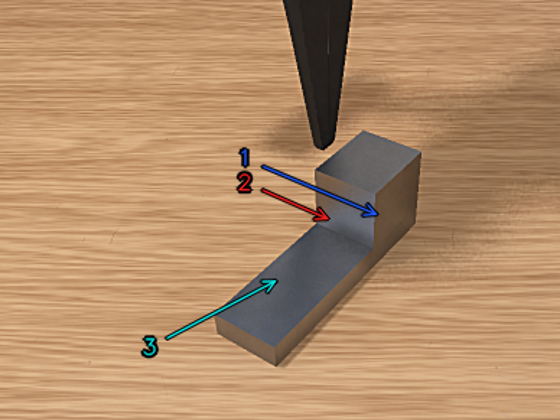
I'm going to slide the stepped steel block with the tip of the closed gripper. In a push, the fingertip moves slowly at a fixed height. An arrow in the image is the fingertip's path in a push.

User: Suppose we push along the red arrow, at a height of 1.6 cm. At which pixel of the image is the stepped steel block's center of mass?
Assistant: (344, 228)

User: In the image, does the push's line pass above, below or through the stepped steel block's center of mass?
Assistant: Through it

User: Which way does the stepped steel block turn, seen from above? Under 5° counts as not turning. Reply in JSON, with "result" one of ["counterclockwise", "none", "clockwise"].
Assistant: {"result": "none"}
